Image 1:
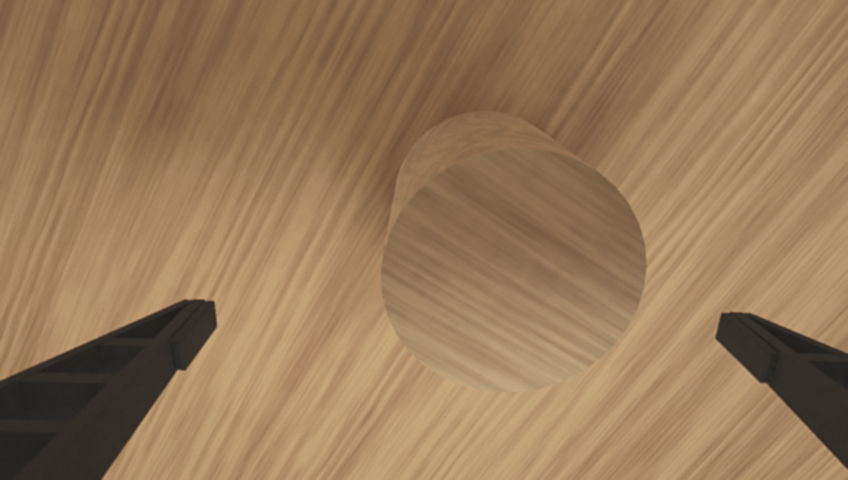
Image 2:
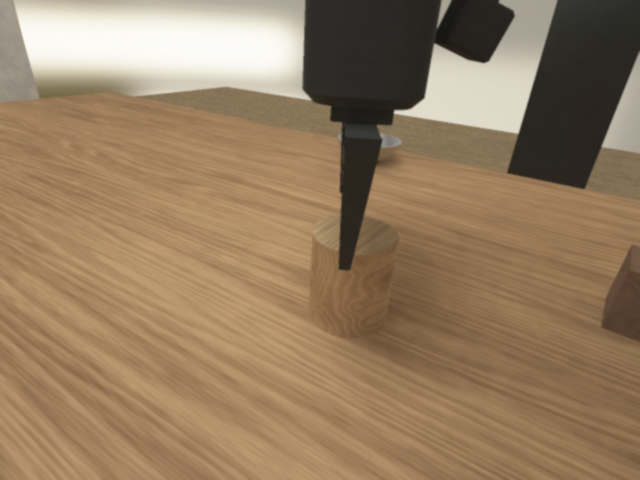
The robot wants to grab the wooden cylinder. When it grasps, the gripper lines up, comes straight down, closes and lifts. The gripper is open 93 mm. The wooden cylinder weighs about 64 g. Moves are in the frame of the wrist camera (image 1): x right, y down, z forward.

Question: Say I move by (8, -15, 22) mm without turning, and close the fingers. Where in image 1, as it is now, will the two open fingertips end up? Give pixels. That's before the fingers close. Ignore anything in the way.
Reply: (288, 232) and (697, 243)

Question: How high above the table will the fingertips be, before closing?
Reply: 33 mm

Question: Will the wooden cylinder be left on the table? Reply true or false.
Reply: false

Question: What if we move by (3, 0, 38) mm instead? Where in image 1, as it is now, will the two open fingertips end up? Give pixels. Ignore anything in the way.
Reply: (283, 293) and (647, 301)

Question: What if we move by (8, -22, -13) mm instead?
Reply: (236, 184) and (806, 199)

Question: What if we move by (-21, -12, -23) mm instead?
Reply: (11, 252) and (659, 268)
